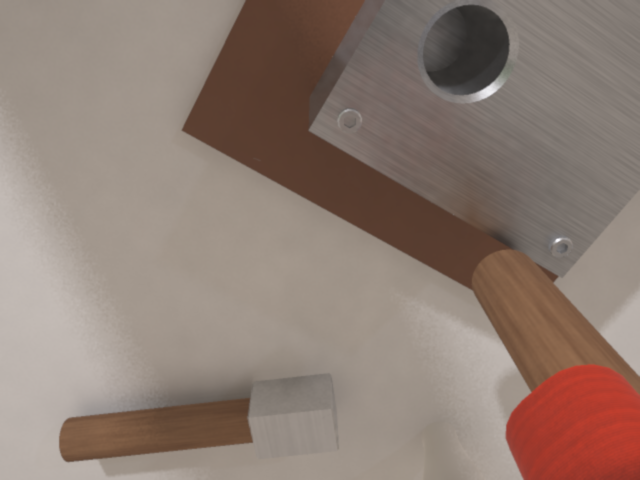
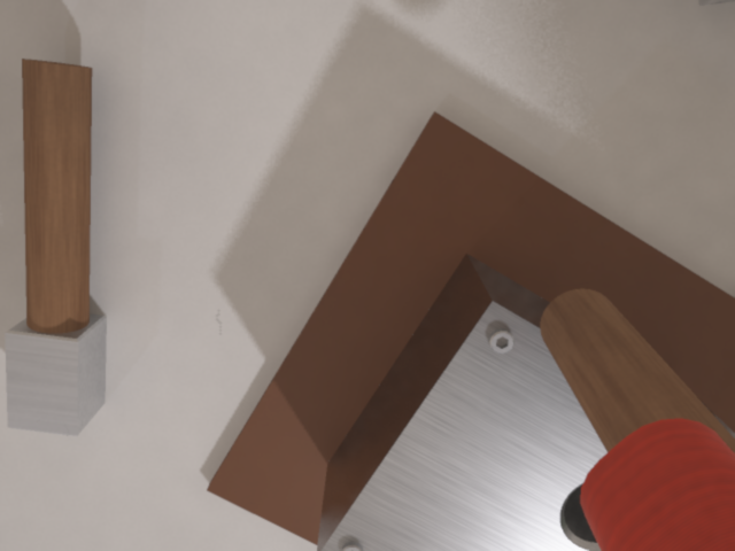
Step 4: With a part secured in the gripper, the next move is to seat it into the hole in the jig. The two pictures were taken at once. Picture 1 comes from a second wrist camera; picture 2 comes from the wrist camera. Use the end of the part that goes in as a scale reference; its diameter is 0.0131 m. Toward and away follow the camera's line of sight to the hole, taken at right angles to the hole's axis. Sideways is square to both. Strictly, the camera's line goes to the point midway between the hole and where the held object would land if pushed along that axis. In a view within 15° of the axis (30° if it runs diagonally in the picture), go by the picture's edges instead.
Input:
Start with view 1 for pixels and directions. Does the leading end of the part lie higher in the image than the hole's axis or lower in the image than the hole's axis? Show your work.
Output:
Leading end at [504, 280], hole at [467, 52]
Gap along the axis ≈ 5.1 mm
Pushed straight in, it lands at [497, 268]
Its miss has a component of 216.5 px down in the image
Scale that way ≈ 5.09 px/mm
Offset = 216.5 / 5.09 = 42.5 mm
So: Lower
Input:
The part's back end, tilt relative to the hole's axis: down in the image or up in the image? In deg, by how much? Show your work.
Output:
Leading end at [504, 280]
20 mm back along its center line: [542, 331]
If it were straight, that would be at [542, 338]
The difference has a component of 7.2 px up in the image
At about 5.17 px/mm, that's 7.2 / 5.17 = 1.4 mm
Its back end leans asin(1.4 / 20) = 4° that way, so its leading end points down in the image
So: 4 degrees up
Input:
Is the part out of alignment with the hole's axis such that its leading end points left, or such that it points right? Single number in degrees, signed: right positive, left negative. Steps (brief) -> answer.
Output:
Leading end at [504, 280]
20 mm back along its center line: [542, 331]
If it were straight, that would be at [542, 338]
The difference has a component of 1.2 px left
At about 6.03 px/mm, that's 1.2 / 6.03 = 0.2 mm
Its back end leans asin(0.2 / 20) = 1° that way, so its leading end points right
So: 1
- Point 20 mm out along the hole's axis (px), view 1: [503, 67]
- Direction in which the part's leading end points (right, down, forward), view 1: [0.00, -0.35, 0.94]
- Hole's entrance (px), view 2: [604, 514]
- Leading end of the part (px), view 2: [577, 323]
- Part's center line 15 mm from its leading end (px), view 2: [608, 365]
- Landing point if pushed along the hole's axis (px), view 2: [569, 313]
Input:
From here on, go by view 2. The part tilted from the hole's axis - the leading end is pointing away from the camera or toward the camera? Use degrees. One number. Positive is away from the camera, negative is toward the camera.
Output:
-4
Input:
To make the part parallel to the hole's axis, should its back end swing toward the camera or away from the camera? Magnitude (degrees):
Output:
4 degrees toward
